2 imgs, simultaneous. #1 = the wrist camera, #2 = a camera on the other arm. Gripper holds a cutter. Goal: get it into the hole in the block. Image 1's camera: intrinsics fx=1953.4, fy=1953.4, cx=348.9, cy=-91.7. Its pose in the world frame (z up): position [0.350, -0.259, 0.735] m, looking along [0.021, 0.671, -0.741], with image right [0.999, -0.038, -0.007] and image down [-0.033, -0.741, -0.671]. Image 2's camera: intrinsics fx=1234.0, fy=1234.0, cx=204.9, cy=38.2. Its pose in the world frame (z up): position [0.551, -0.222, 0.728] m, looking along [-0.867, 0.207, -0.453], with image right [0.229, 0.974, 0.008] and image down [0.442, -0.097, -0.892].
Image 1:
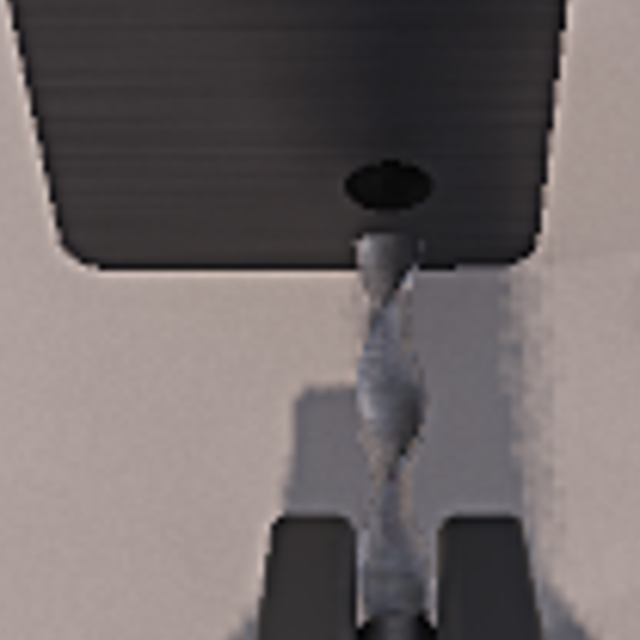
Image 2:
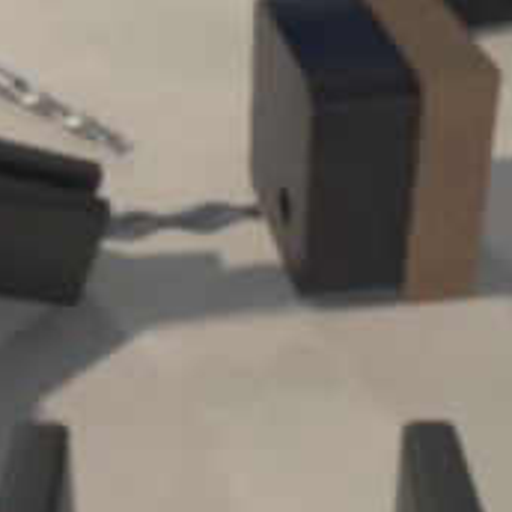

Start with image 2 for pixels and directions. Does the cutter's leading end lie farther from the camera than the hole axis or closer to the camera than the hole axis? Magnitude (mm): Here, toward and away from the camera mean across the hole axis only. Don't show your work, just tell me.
farther, 0.4 mm
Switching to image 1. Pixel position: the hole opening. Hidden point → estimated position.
[389, 186]
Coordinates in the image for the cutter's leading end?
[390, 243]
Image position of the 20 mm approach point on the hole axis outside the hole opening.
[392, 386]
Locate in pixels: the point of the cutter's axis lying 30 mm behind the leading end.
[395, 568]
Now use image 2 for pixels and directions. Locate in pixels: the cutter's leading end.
[258, 211]
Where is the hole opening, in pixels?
[284, 205]
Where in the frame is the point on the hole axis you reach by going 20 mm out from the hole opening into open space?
[186, 216]
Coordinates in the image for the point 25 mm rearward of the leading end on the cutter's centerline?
[133, 225]
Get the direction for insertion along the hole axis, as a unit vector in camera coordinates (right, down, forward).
[0.98, -0.08, 0.17]
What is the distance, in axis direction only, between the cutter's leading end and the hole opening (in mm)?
5.5 mm
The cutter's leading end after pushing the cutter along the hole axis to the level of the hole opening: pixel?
[284, 209]
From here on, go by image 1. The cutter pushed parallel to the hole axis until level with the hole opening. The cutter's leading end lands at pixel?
[389, 191]
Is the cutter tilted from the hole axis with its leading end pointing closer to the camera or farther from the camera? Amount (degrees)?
0 deg
